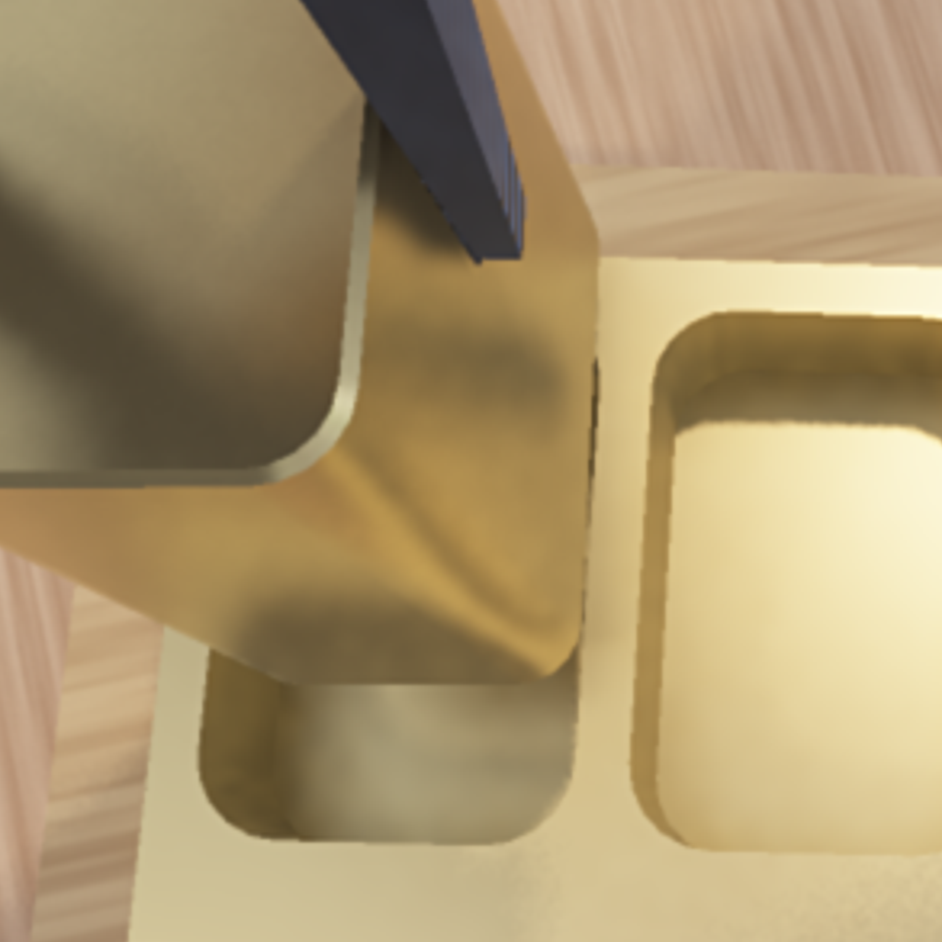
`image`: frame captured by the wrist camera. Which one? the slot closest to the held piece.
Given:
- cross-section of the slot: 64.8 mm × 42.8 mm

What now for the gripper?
Swing the held piece's tail end 2.7° down in the image, pivoting on its leading end. Move the held piece 0.43 cm left and 1.37 cm down in the image. Then slide it straight in.
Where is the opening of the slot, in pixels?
(404, 562)
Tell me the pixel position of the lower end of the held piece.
(430, 431)
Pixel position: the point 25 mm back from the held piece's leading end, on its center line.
(356, 349)
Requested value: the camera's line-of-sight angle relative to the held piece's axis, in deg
25.1
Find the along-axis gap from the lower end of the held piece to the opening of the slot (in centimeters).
0.78
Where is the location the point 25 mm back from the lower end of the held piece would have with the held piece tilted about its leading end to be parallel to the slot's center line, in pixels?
(361, 360)
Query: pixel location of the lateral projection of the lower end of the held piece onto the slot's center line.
(384, 548)
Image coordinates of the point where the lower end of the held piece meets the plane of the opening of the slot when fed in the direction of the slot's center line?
(447, 450)
